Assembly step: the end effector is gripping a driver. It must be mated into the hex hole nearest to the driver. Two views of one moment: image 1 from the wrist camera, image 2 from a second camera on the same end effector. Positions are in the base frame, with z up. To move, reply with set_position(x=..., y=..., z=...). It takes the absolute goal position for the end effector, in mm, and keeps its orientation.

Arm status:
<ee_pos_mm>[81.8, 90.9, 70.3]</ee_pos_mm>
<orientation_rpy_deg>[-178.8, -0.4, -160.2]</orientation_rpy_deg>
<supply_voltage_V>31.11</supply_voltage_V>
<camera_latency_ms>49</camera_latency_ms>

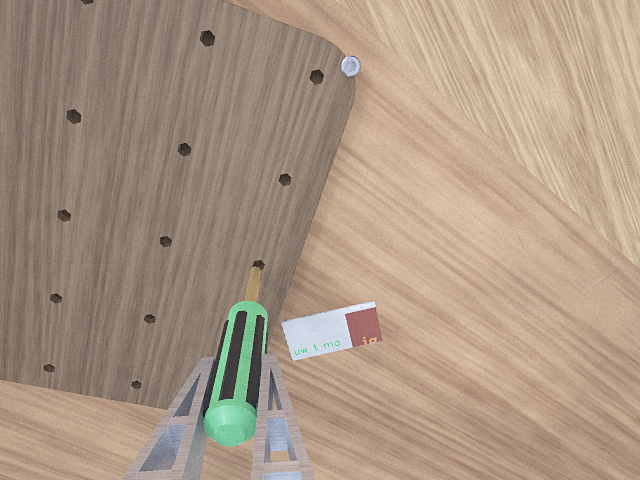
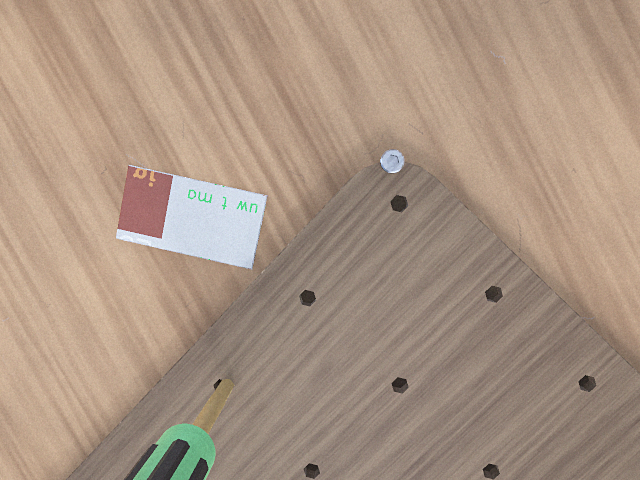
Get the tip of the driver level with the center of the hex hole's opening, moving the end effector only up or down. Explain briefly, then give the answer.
Now at [81.8, 90.9, 70.3]
Move by [0.0, 0.0, -1.1]
x: 81.8 + 0.0 = 81.8
y: 90.9 + 0.0 = 90.9
z: 70.3 - 1.1 = 69.2
Answer: set_position(x=81.8, y=90.9, z=69.2)
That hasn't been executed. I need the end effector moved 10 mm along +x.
set_position(x=91.8, y=90.9, z=70.3)
